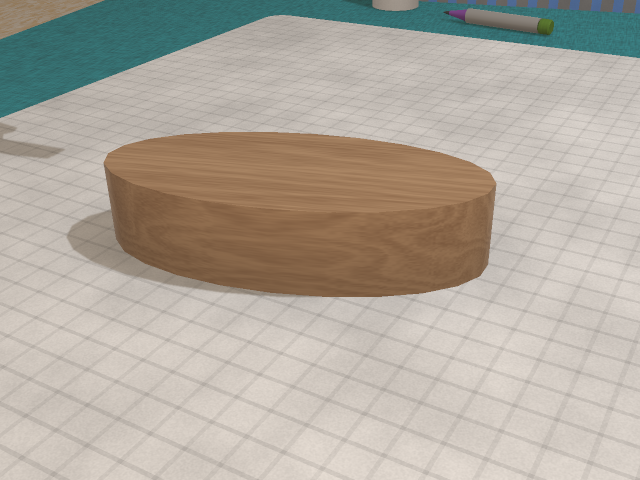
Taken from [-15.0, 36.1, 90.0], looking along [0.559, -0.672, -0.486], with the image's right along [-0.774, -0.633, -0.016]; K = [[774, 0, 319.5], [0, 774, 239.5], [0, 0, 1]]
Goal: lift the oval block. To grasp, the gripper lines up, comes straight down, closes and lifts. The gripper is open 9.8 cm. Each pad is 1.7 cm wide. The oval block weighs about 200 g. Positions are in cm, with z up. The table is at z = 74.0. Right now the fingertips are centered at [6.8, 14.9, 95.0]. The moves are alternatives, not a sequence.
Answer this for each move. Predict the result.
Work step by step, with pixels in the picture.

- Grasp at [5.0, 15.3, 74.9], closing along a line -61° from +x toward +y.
Open fingertips: [239, 284] and [294, 174]
Their height above the table: 0.9 cm
Way in: clear.
The fingers overlap it by 2.7 cm from their tips.
Width at the pads: 7.3 cm
Once gripped, the pads press on it head-on.
Weight: about 200 g
Center of mass: [293, 207], 1.1 cm horizontally from the middle of where it's gripped
The pads can hold that.
Answer: It's held firmly, and lifts cleanly.

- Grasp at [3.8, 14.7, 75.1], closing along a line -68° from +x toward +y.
Open fingertips: [256, 283] and [333, 175]
Their height above the table: 1.1 cm
Way in: clear.
The fingers overlap it by 2.5 cm from their tips.
Width at the pads: 7.4 cm
Once gripped, the pads press on it head-on.
Weight: about 200 g
Center of mass: [293, 207], 0.2 cm horizontally from the middle of where it's gripped
The pads can hold that.
Answer: It's held firmly, and lifts cleanly.

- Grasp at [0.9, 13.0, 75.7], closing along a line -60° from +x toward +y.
Open fingertips: [369, 276] and [392, 164]
Their height above the table: 1.7 cm
Way in: clear.
The fingers overlap it by 1.9 cm from their tips.
Width at the pads: 6.8 cm
Once gripped, the pads press on it about 10° from head-on.
Weight: about 200 g
Center of mass: [293, 207], 3.6 cm horizontally from the middle of where it's gripped
The pads can hold that.
Answer: It's held firmly, and lifts cleanly.

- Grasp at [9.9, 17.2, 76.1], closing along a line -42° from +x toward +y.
Open fingertips: [158, 140] and [150, 236]
Their height above the table: 2.1 cm
Way in: clear.
The fingers overlap it by 1.5 cm from their tips.
They meet a corner or a slope.
That's too steep for friction to hold.
Answer: It slips out as the fingers close.

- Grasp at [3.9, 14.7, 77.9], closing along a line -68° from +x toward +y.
Open fingertips: [252, 212] and [332, 117]
Their height above the table: 3.9 cm
Way in: clear.
Between the pads: nothing. They close 0.3 cm short of it.
Answer: The fingers miss it, and close on air.

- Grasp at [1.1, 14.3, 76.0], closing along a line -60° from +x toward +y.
Open fingertips: [342, 282] and [372, 166]
Their height above the table: 2.0 cm
Way in: clear.
The fingers overlap it by 1.6 cm from their tips.
Width at the pads: 7.1 cm
Once gripped, the pads press on it about 5° from head-on.
Weight: about 200 g
Center of mass: [293, 207], 2.8 cm horizontally from the middle of where it's gripped
The pads can hold that.
Answer: It's held firmly, and lifts cleanly.
